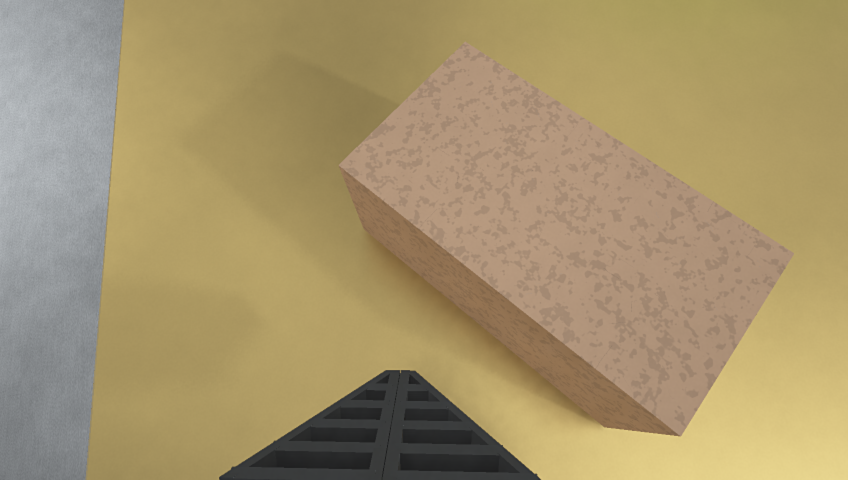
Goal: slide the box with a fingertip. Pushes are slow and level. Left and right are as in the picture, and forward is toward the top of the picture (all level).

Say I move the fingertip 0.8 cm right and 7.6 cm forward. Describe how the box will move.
It slides, and turns clockwise by about 25° (seen from above).

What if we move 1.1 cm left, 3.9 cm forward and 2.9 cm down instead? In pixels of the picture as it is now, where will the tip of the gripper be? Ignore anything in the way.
(378, 282)

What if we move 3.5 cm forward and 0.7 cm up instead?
(401, 266)
